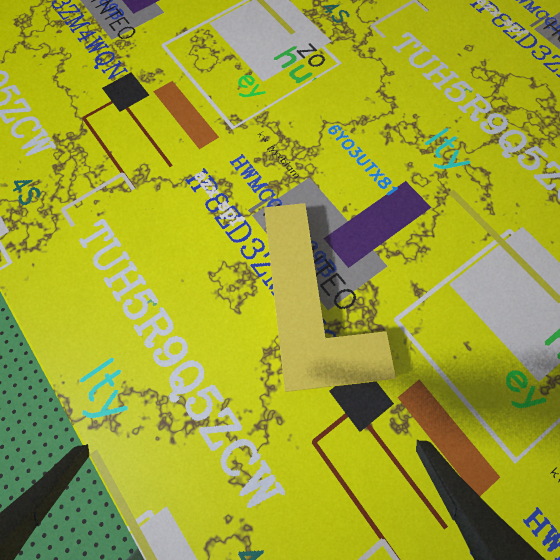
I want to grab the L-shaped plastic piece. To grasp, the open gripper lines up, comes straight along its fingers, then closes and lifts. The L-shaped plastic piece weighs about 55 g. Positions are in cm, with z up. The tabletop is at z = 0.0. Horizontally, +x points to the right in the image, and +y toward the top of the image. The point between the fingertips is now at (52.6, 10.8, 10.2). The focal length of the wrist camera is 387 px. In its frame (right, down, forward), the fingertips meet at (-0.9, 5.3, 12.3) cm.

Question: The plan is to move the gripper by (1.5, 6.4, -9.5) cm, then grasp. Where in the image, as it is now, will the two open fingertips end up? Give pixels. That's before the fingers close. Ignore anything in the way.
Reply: (205, 315) and (378, 313)

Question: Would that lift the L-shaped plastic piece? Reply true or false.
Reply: true

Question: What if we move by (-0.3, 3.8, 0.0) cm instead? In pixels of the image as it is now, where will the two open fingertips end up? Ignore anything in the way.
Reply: (96, 332) and (395, 327)

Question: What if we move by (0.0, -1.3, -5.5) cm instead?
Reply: (144, 466) and (378, 463)

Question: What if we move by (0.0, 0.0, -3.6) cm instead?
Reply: (131, 439) and (387, 436)

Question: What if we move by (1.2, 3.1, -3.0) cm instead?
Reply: (162, 361) and (413, 357)

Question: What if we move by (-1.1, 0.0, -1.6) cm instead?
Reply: (78, 444) and (370, 440)

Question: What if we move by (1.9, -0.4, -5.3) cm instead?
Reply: (187, 446) and (421, 443)

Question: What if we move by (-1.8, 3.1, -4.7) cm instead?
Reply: (109, 365) and (336, 361)

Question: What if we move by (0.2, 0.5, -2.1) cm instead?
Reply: (123, 430) and (402, 426)
